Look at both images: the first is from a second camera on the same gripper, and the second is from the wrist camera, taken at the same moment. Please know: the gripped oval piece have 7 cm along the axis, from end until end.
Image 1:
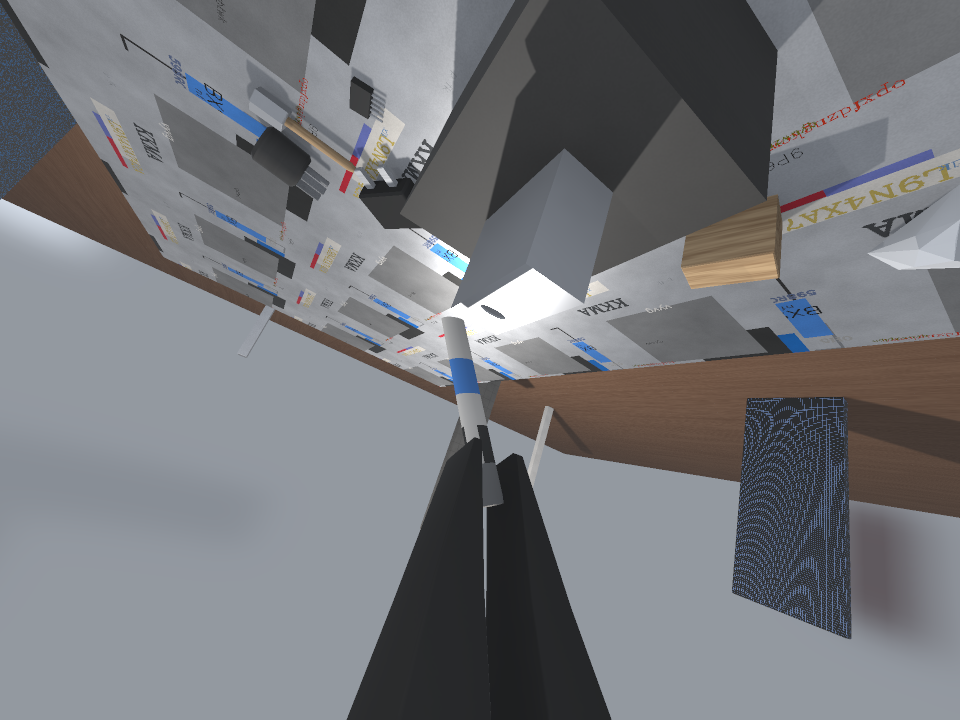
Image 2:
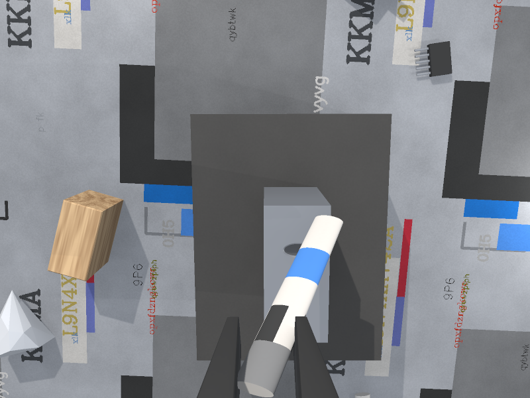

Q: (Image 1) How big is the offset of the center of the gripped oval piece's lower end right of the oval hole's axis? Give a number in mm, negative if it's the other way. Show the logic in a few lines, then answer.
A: Leading end at (452, 320), oval hole at (493, 312)
Gap along the axis ≈ 5.8 mm
Pushed straight in, it lands at (457, 307)
Its miss has a component of 34.6 px left
Scale that way ≈ 2.52 px/mm
Offset = 34.6 / 2.52 = 13.7 mm
Answer: -13.7
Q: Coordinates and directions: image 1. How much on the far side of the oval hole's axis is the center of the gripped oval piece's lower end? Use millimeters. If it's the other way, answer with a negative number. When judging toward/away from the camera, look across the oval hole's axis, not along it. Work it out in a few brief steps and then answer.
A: Image 1: leading end at (452, 320), oval hole at (493, 312)
Image 2: leading end at (328, 220), oval hole at (298, 250)
Let g be the gap along the axis, d the offset away from image 1's camera, and s the offset to the right in image 1
s ≈ -13.7 mm
In image 1 it looks 8.3 mm out along the axis: 0.9 g + 0.43 d + 0.02 s = 8.3
In image 2 it looks -7.4 mm out along the axis: 0.28 g - 0.95 d + 0.11 s = -7.4
Solving: g = 5.8 mm, d = 7.9 mm
Answer: 7.9
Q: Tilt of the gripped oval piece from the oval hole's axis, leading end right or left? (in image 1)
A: Left
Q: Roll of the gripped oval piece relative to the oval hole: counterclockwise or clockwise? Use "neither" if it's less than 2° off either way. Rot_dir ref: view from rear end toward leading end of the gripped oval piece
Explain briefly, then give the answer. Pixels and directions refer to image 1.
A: Across its leading end, its midline runs from (441, 318) to (463, 321)
Matched to the oval hole, that would run from (441, 318) to (463, 321)
So it's rolled about 0°
Answer: neither
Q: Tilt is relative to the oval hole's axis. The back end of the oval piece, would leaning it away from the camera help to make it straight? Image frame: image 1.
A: Yes
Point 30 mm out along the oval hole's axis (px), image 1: (467, 383)
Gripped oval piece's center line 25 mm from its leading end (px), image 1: (464, 375)
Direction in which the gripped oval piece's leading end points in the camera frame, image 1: [-0.21, -0.86, 0.46]
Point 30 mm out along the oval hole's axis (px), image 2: (305, 277)
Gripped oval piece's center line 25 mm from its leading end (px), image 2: (308, 265)
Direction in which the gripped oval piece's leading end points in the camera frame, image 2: [0.35, -0.51, 0.78]
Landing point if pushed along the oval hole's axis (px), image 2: (326, 217)
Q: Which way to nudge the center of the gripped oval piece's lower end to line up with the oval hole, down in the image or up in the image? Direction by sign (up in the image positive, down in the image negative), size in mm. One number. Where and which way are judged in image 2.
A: -12.3
